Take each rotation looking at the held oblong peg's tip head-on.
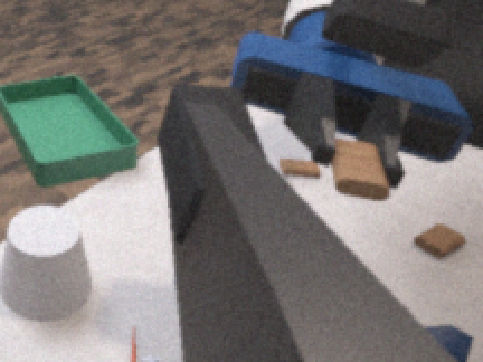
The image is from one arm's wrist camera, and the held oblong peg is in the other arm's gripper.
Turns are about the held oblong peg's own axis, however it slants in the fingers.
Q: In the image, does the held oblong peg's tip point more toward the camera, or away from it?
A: toward
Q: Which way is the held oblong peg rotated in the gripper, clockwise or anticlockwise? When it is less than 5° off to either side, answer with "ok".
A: anticlockwise
